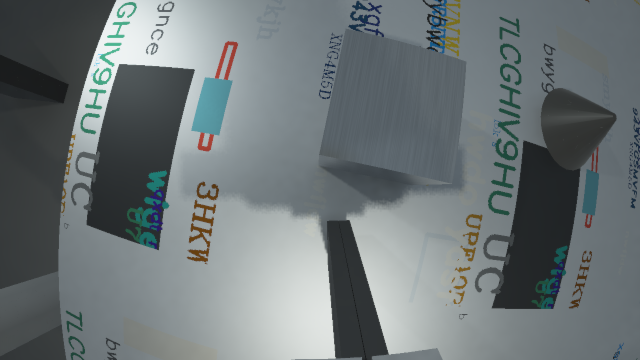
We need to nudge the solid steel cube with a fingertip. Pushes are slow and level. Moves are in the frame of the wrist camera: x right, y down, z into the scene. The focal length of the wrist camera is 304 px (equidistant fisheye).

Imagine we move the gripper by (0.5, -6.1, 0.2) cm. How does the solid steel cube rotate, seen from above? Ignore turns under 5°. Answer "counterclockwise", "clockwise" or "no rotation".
clockwise

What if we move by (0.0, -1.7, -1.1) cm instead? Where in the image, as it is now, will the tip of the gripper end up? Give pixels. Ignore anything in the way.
(340, 209)
